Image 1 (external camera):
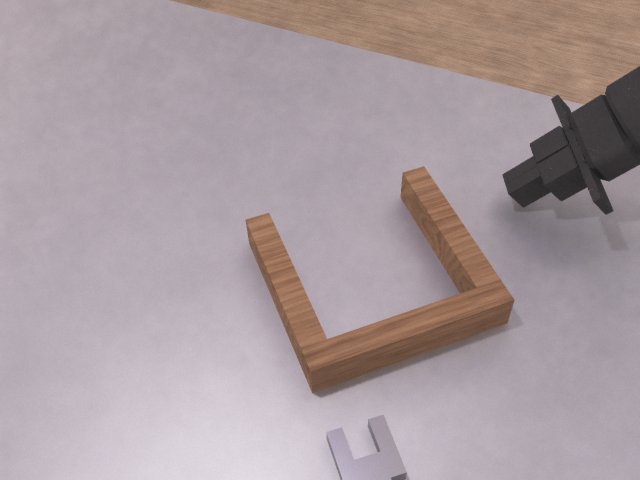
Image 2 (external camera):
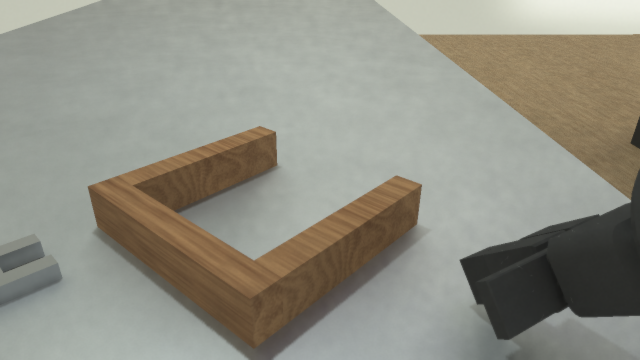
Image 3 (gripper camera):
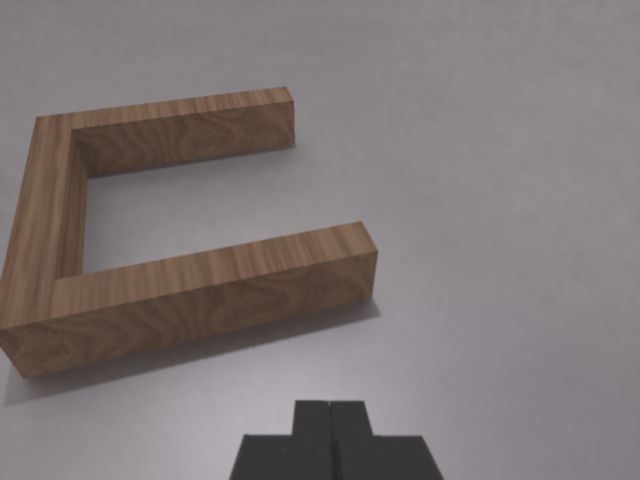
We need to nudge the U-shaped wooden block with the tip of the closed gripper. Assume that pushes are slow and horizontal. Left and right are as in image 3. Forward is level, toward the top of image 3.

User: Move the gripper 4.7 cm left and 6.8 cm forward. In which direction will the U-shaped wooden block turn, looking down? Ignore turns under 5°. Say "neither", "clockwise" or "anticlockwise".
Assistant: neither

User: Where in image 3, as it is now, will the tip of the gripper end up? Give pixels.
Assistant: [205, 267]

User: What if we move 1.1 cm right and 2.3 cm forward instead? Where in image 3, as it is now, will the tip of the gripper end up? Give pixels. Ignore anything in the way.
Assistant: [362, 367]

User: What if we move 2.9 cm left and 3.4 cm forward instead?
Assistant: [243, 337]
